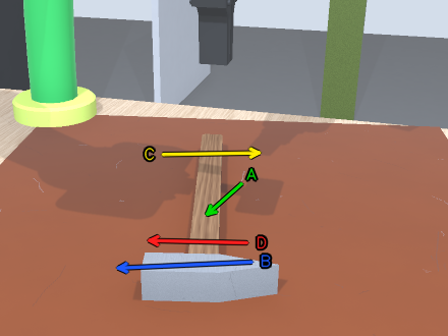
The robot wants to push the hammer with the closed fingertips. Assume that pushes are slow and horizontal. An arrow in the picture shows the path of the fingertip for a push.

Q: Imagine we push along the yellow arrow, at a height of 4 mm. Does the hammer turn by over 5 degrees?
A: Yes
